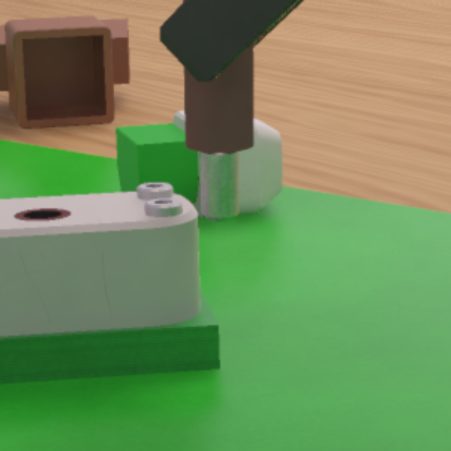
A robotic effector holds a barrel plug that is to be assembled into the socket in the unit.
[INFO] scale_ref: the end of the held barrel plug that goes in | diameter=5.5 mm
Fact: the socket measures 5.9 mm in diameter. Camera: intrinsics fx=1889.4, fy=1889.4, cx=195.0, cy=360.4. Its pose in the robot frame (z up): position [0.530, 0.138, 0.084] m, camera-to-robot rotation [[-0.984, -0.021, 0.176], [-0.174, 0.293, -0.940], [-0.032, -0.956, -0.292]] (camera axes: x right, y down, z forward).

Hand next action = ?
Tilt the barrel plug's tail end 3 degrees away from the camera, pivoting on its tip. Shift the barrel plug 26.4 mm left and 8.2 mm away from the camera. Then slide it straight in.
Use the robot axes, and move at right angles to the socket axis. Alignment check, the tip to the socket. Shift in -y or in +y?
-y
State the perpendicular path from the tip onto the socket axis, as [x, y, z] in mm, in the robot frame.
[27.6, -2.3, 0.0]
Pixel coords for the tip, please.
(220, 218)
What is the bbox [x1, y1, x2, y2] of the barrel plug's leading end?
[207, 214, 233, 221]
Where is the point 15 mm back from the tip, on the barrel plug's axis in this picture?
(219, 117)
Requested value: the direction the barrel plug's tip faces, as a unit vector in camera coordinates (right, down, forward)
[0.02, 0.94, 0.34]
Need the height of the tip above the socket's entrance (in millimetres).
0.3 mm
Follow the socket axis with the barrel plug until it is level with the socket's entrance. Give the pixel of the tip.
(220, 219)
